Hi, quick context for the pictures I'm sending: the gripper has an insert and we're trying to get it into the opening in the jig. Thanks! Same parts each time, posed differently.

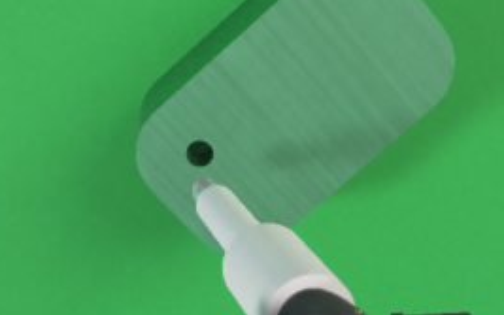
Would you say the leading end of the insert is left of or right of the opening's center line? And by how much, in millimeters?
Right, 0.2 mm
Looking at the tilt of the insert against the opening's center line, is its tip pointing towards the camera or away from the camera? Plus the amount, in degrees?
0°
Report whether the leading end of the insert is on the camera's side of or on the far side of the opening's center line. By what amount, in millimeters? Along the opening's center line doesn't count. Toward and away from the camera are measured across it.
Far side, 2.9 mm
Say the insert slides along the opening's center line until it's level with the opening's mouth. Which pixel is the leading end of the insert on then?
(202,171)

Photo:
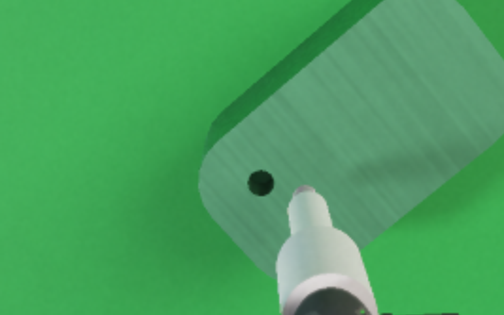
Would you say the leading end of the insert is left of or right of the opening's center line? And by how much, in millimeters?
Right, 6.9 mm
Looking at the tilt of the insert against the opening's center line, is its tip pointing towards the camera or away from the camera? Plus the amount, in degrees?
Away, 1°
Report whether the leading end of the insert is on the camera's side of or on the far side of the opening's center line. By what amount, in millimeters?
Far side, 0.3 mm
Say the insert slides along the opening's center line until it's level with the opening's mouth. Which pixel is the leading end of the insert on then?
(303,182)

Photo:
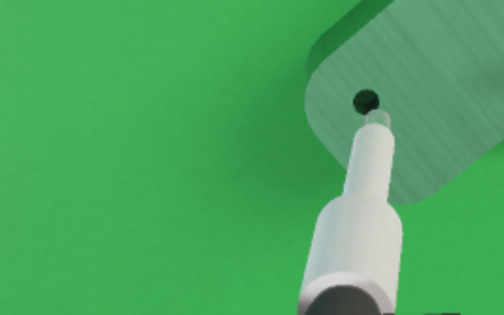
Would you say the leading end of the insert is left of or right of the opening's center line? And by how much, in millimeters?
Right, 1.0 mm
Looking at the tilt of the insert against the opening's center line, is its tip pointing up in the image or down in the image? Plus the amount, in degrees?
Up, 9°
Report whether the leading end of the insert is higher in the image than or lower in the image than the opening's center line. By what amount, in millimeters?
Higher, 0.9 mm
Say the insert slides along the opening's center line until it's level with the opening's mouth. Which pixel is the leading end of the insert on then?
(372,97)

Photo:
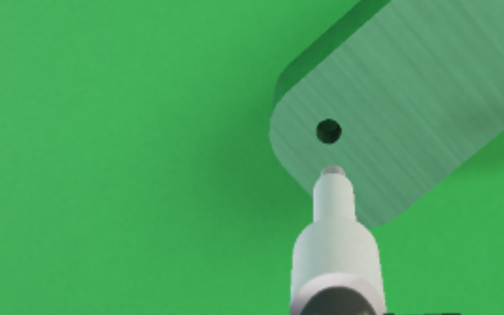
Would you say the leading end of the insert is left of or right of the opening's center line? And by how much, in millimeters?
Right, 0.3 mm
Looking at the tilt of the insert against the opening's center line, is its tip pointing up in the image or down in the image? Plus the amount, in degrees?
0°
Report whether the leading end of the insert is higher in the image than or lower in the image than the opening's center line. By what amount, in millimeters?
Lower, 2.0 mm
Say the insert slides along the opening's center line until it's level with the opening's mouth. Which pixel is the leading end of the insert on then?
(330,142)

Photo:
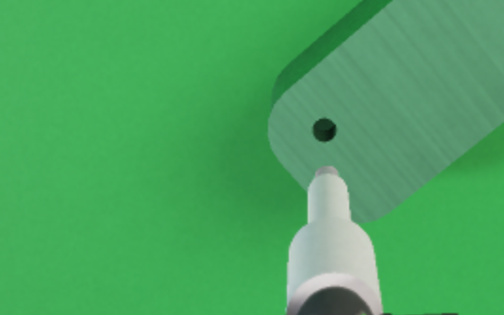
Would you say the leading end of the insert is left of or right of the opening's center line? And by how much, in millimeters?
0.0 mm
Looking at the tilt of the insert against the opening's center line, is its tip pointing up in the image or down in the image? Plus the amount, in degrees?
0°
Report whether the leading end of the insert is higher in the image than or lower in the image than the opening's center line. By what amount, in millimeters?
0.0 mm
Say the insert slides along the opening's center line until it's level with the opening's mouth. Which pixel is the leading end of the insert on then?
(324,130)

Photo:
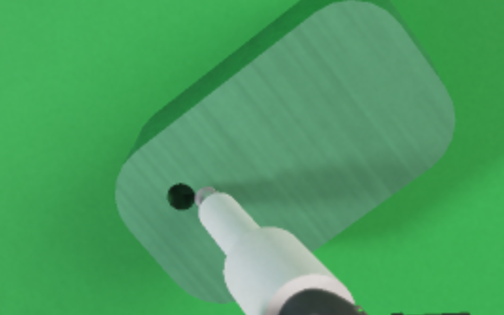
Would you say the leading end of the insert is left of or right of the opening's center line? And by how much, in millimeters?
Right, 3.9 mm
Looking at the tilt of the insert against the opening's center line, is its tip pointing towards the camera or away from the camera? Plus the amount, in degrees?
Away, 8°
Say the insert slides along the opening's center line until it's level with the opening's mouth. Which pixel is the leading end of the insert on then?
(207,197)

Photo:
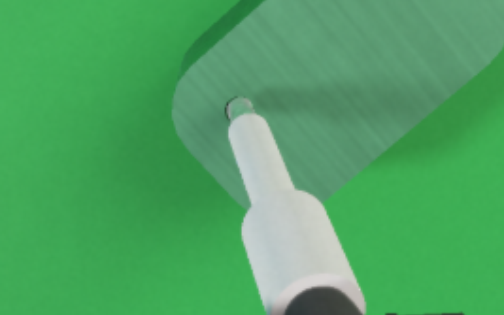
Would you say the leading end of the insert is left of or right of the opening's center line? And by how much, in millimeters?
Right, 0.1 mm
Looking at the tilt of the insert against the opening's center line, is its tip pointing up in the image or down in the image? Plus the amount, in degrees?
Up, 12°
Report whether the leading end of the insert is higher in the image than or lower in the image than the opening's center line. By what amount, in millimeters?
Higher, 1.1 mm
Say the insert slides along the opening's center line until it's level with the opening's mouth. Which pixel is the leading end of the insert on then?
(239,103)

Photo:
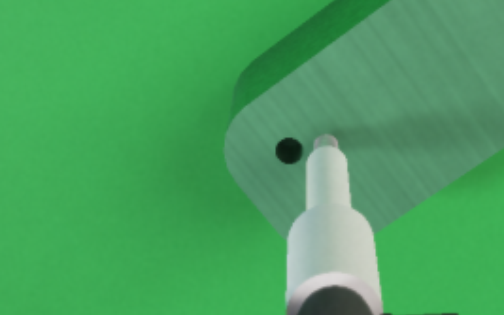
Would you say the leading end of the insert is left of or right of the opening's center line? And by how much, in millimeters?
Right, 5.7 mm
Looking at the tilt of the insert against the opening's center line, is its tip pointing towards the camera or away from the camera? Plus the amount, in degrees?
0°
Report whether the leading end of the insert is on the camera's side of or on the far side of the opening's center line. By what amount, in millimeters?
Camera's side, 1.7 mm
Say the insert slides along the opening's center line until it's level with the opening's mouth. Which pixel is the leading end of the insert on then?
(325,141)
